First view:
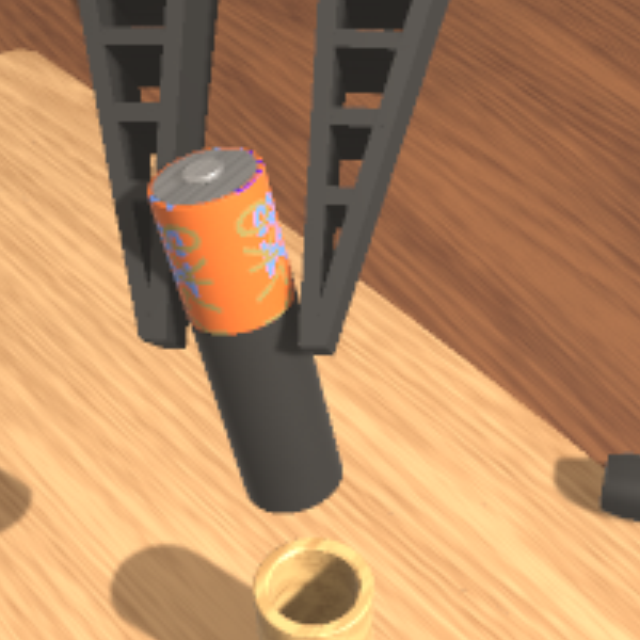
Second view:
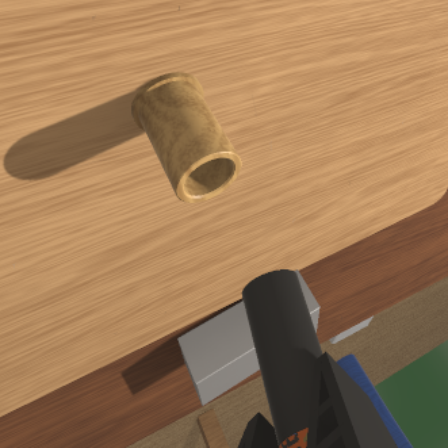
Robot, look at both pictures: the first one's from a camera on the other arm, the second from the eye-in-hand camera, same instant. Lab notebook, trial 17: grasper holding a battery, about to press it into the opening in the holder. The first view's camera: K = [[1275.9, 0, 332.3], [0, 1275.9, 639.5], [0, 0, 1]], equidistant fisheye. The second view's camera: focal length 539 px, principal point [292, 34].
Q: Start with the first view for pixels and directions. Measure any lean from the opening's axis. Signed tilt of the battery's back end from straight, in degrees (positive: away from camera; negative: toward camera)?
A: +9°
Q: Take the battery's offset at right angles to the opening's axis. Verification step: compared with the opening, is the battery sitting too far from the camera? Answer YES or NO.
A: NO
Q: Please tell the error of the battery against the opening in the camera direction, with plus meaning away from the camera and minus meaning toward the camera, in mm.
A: -4.8 mm
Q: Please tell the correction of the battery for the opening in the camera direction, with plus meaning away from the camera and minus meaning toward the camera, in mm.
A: +4.8 mm
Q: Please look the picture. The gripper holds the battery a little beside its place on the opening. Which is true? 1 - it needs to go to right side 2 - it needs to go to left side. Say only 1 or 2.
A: 1
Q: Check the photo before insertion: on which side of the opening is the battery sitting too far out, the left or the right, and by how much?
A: The left, 2.4 mm
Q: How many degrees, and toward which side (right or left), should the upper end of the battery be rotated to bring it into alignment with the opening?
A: 10° to the right
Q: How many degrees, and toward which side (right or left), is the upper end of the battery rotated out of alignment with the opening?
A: 10° to the left
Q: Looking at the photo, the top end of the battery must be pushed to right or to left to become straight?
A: right
